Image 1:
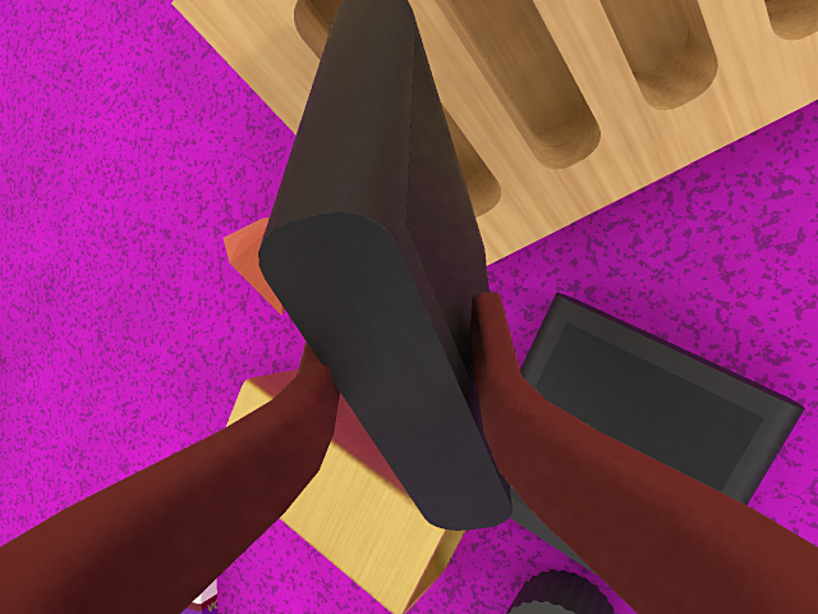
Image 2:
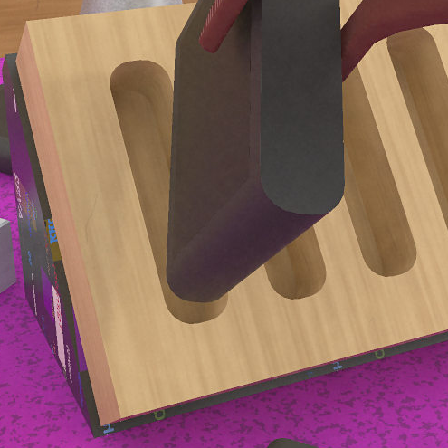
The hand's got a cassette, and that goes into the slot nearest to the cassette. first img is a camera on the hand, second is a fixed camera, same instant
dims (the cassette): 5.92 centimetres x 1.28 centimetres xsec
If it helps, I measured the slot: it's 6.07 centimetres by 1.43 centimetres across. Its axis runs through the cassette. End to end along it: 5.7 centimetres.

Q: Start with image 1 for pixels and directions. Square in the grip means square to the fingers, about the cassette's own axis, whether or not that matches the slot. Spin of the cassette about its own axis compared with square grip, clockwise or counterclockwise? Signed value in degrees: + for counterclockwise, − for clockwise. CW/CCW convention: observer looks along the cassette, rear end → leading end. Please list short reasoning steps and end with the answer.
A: Across its leading end, its midline runs from x=388, y=166 to x=454, y=147
Square in the fingers, that would run from x=386, y=156 to x=455, y=157
So it's rolled about 18° counterclockwise
So: 18
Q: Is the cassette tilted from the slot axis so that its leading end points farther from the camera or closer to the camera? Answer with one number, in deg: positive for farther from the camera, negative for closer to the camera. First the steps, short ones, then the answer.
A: If it were straight, the cassette would be seen about 32° from end-on
It's seen about 31° from end-on
Its rear end leans 32 - 31 = 1° closer to the camera, so its leading end points farther from the camera
So: 1
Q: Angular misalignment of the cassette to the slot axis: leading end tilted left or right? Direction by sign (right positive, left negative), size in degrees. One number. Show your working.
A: Leading end at x=420, y=157
50 mm back along its center line: x=416, y=369
If it were straight, that would be at x=426, y=373
The difference has a component of 10.0 px left
At about 8.05 px/mm, that's 10.0 / 8.05 = 1.2 mm
Its rear end leans asin(1.2 / 50) = 1° that way, so its leading end points right
So: 1
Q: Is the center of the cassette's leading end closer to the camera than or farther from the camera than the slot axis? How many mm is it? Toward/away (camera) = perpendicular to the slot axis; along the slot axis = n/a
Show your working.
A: Image 1: leading end at x=420, y=157, slot at x=409, y=117
Image 2: leading end at x=201, y=159, slot at x=168, y=187
Let g be the gap along the axis, d the offset away from image 1's camera, and s the offset to the right in image 1
s ≈ 2.1 mm
In image 1 it looks 7.0 mm out along the axis: 0.47 g + 0.88 d - 0.02 s = 7.0
In image 2 it looks 8.7 mm out along the axis: 0.39 g - 0.88 d + 0.29 s = 8.7
Solving: g = 17.6 mm, d = -1.4 mm
So: 1.4 mm closer
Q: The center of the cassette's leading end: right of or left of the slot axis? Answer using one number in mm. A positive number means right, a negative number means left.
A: 2.1
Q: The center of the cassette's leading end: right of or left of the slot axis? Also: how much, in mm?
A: 2.1 mm right
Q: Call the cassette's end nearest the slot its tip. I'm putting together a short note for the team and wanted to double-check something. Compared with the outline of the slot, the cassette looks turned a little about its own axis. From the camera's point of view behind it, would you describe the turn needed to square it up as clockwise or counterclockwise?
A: Counterclockwise
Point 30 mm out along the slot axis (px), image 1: x=409, y=203
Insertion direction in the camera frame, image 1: [0.00, -0.72, 0.70]
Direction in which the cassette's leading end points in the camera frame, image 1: [0.02, -0.71, 0.71]
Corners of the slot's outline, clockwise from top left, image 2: x=104, y=64, x=164, y=56, x=234, y=314, x=172, y=329
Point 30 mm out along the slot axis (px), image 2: x=207, y=140
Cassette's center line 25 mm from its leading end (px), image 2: x=237, y=110
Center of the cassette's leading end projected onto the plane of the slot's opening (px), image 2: x=178, y=185
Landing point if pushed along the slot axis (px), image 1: x=419, y=110
